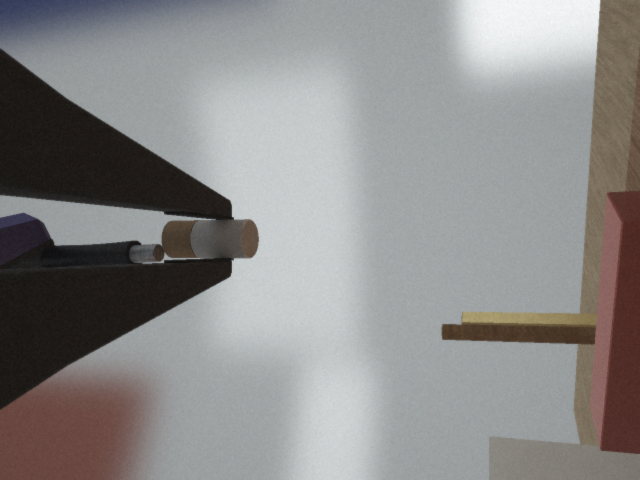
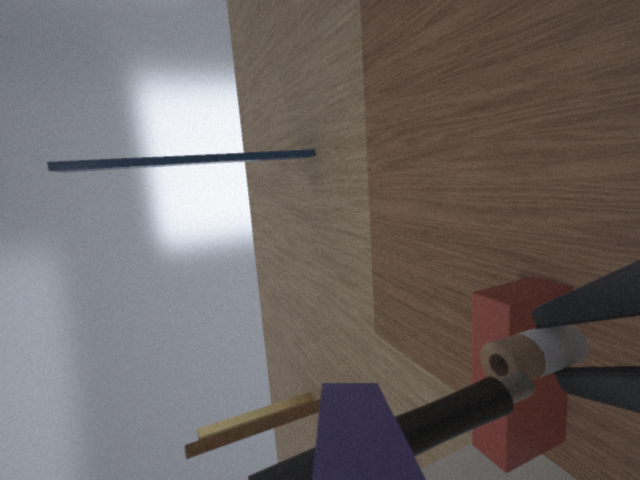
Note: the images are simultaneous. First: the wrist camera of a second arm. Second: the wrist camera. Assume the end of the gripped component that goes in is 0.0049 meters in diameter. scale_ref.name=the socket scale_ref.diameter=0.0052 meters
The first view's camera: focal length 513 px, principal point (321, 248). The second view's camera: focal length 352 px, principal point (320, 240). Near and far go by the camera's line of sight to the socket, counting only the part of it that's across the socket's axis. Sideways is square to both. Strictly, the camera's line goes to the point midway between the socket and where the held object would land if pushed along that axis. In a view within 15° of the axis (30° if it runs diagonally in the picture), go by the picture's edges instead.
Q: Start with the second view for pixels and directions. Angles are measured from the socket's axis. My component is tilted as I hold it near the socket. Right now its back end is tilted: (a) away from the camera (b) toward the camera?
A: a
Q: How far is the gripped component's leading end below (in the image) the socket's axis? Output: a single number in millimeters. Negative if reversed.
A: +5
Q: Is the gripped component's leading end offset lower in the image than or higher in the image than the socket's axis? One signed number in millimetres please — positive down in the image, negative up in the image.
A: +5
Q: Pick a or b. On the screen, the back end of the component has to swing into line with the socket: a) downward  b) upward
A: b
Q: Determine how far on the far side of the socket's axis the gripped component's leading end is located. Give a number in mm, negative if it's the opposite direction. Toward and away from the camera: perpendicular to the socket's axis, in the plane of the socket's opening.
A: -5
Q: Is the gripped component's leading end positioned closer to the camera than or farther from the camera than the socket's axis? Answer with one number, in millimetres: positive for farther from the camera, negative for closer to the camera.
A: -5
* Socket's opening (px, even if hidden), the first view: (172, 239)
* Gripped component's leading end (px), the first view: (159, 253)
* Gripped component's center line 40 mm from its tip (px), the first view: (47, 258)
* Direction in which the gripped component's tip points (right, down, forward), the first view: [0.94, -0.04, -0.35]
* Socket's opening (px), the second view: (498, 365)
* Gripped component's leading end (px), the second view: (524, 383)
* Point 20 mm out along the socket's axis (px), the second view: (427, 389)
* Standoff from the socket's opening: 0 mm
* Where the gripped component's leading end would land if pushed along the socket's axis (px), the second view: (525, 383)
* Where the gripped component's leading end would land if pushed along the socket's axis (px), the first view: (159, 253)
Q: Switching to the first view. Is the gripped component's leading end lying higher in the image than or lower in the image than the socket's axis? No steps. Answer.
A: Lower
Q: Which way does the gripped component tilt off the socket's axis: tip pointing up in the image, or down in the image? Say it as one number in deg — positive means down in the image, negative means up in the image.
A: -3
